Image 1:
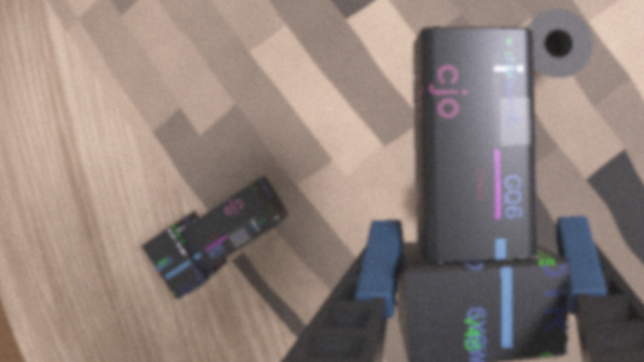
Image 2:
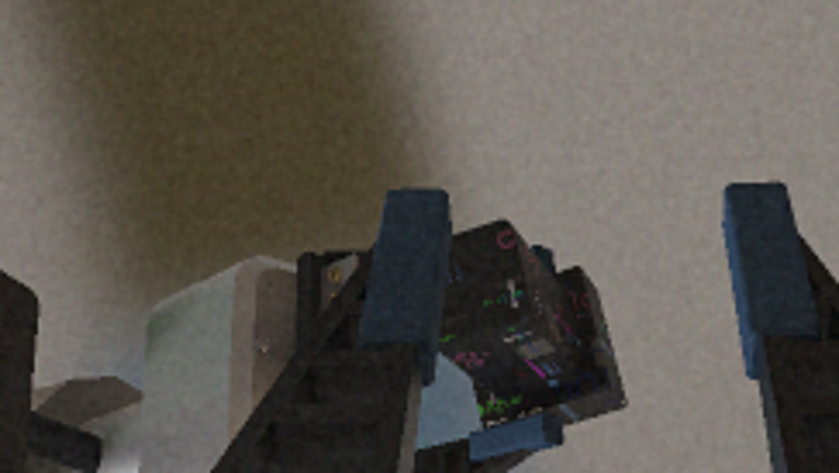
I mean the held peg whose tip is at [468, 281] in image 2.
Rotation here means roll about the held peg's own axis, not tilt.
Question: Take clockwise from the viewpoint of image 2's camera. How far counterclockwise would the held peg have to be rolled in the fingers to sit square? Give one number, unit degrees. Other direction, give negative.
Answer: -10.6
